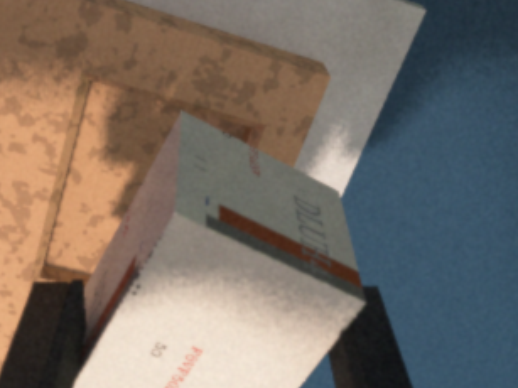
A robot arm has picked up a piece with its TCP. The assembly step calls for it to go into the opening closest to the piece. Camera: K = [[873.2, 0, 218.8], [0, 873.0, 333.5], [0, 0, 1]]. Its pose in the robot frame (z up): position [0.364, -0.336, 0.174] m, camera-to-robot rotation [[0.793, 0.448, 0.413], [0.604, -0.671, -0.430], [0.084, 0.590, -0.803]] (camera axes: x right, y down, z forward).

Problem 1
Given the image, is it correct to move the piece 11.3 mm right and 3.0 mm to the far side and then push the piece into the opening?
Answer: Not yet. That move goes the wrong way. Tilt the piece's back end 4.6° right, pivoting on its leading end. Roll it 10.1° counterclockwise, as seen from its back end. Move the piece 11.3 mm left and 3.0 mm to the far side. Then slide it straight in.

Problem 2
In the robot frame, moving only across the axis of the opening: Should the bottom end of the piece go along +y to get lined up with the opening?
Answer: no

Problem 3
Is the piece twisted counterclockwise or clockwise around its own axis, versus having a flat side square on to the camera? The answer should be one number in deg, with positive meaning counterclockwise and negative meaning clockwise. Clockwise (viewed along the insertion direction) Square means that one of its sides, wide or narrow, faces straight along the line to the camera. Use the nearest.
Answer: -27.1

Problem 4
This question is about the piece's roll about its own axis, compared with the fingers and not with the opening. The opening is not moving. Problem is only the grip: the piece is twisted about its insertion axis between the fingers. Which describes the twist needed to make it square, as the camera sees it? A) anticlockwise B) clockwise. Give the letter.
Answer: A

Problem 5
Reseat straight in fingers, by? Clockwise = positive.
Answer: -27.7°

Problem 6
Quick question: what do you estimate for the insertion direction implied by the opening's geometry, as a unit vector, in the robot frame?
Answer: [0.00, 0.00, -1.00]

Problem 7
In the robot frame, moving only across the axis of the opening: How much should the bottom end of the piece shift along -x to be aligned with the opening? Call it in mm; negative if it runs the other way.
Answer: 6.8

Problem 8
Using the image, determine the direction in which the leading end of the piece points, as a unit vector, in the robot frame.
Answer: [0.06, 0.06, -1.00]

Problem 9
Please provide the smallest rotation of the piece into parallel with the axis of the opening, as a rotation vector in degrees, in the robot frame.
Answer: [-3, 3, 0]
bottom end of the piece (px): (202, 248)
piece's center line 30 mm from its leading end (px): (200, 347)
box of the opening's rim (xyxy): [38, 84, 253, 315]
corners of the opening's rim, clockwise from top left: (89, 84), (253, 131), (184, 315), (38, 282)
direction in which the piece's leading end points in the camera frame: [-0.01, -0.60, 0.80]
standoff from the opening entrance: 22.1 mm
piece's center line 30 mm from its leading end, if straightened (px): (215, 345)
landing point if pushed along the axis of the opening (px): (194, 193)
